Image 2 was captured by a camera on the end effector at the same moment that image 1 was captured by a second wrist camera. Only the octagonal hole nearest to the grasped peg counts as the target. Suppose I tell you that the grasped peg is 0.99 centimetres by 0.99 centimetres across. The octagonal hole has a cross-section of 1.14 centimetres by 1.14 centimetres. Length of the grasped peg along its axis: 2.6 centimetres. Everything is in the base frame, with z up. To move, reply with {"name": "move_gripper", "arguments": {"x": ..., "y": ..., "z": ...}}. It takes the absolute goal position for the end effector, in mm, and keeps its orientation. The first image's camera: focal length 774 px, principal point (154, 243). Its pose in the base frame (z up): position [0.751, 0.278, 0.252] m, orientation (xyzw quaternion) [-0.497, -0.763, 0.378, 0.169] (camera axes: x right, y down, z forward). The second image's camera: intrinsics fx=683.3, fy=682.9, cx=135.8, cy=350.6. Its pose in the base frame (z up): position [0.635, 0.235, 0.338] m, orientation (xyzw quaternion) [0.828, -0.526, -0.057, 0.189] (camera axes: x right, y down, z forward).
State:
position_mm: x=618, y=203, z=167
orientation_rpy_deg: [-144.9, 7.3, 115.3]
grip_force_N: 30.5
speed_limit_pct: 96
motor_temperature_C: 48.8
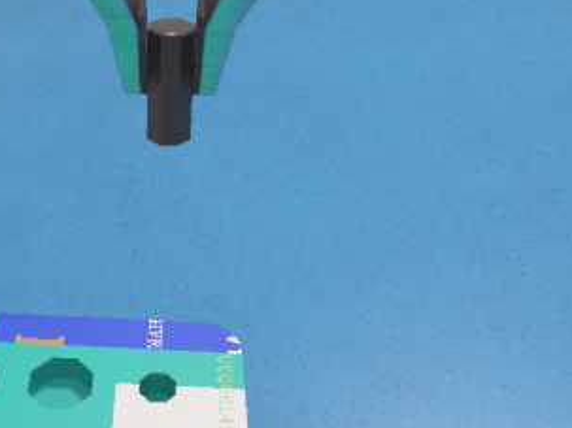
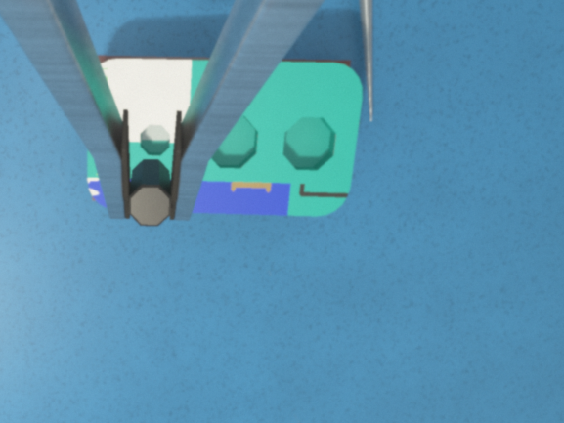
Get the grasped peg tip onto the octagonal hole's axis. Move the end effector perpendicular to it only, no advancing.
{"name": "move_gripper", "arguments": {"x": 620, "y": 205, "z": 167}}

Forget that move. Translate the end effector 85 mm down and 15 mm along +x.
{"name": "move_gripper", "arguments": {"x": 633, "y": 203, "z": 82}}
